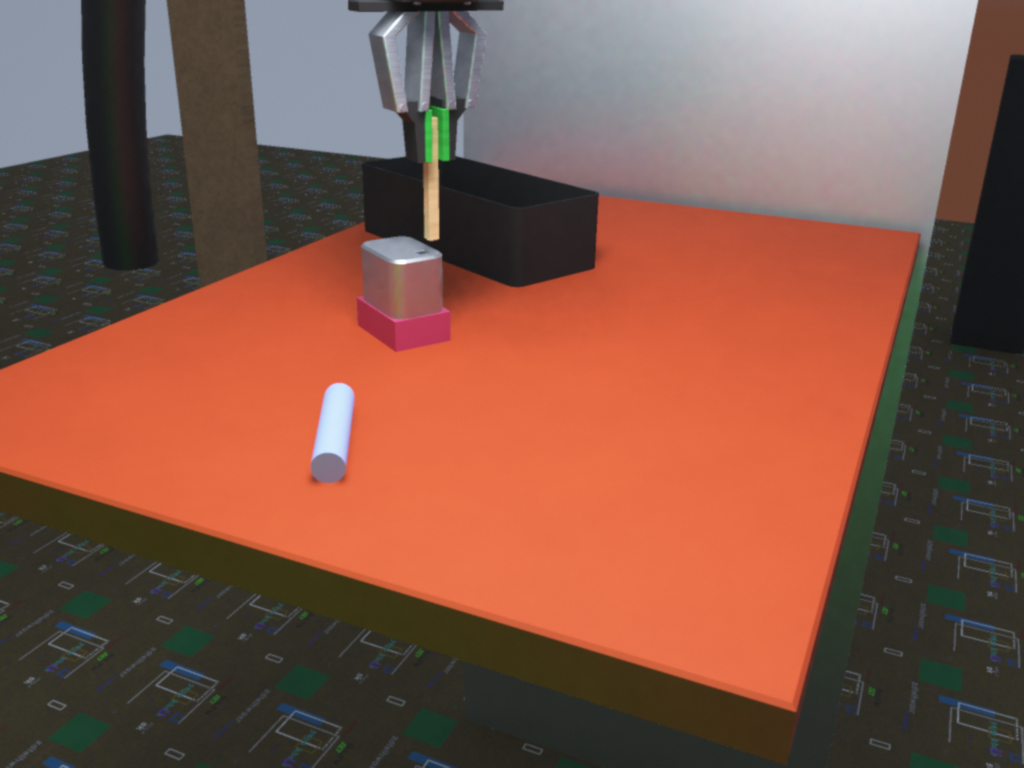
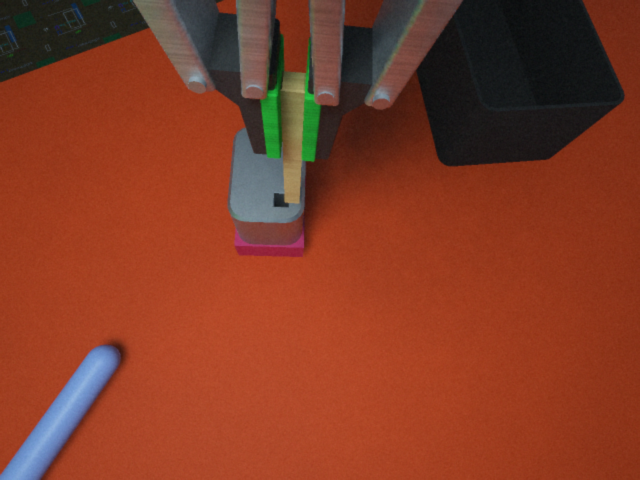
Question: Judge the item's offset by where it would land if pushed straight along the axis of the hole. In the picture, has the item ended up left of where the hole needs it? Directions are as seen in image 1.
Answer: No
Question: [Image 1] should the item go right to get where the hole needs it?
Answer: no
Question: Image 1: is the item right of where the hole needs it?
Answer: yes
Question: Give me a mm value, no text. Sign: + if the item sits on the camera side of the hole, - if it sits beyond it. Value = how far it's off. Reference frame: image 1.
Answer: -1
